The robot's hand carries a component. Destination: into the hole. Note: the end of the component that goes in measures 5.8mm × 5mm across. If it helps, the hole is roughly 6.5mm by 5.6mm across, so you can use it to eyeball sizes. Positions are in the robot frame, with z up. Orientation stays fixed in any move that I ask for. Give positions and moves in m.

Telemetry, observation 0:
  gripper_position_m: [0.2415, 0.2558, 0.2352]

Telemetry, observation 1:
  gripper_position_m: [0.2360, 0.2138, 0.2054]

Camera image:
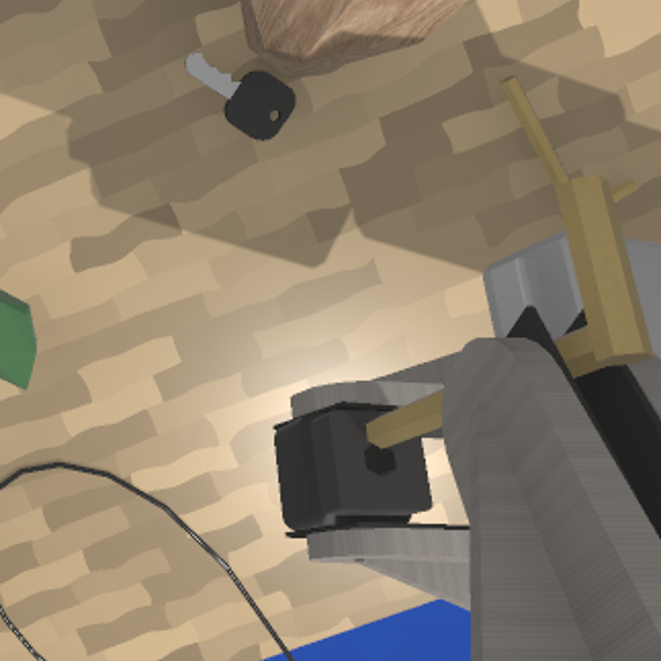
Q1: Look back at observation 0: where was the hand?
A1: [0.2415, 0.2558, 0.2352]
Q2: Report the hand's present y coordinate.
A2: 0.2138
